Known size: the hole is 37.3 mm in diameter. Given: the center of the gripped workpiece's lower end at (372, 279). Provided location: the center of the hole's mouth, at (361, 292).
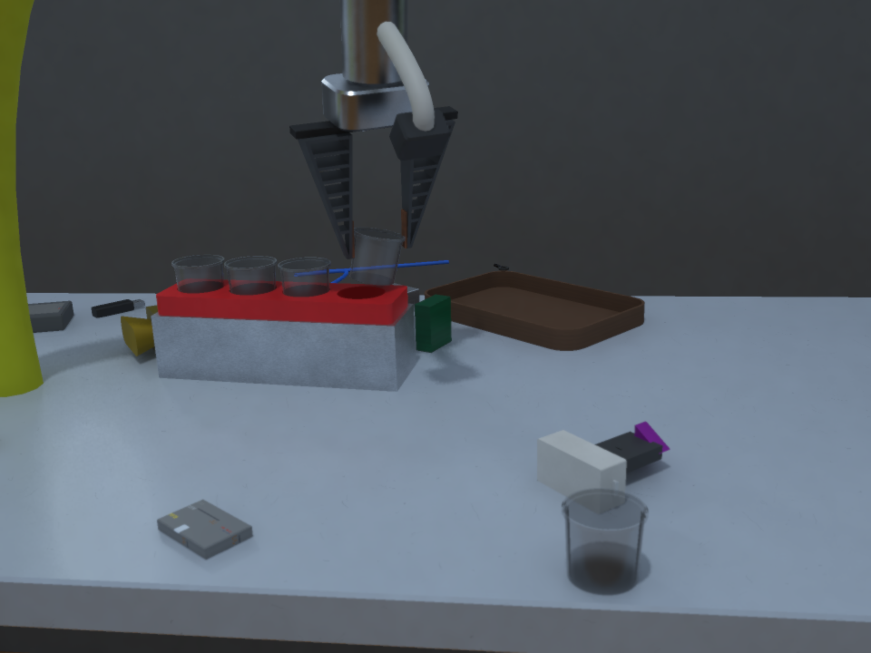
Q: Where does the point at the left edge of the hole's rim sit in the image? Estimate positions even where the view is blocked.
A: (337, 293)
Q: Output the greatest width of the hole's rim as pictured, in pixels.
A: 48
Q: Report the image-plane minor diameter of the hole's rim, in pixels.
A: 13
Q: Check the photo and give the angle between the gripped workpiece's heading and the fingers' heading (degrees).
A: 17
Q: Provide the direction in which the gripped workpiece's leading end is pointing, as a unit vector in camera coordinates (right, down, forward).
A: [-0.17, 0.95, 0.26]
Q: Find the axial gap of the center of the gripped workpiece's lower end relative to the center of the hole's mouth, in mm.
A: 8.0
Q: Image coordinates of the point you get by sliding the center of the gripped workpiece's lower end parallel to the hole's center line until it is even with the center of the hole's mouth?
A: (372, 289)
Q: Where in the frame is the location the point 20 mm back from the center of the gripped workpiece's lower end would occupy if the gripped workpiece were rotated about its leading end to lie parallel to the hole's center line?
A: (370, 254)
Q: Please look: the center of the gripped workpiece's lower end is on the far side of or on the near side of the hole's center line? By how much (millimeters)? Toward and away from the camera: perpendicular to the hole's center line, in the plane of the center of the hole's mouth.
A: Can't tell exactly from this view: somewhere between 1.0 mm to the near side and 11.0 mm to the far side. I'd look again from closer, or from another side.
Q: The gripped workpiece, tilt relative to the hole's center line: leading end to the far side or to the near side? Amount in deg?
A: 1° to the near side
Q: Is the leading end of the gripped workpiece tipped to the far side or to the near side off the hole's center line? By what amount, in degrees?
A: 1° to the near side
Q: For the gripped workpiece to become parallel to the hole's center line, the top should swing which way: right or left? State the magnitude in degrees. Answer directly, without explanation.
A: 11° left
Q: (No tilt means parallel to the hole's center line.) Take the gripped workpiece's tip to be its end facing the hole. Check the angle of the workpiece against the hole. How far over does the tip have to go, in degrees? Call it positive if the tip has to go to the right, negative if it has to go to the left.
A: +11°
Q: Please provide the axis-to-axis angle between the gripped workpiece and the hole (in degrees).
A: 12
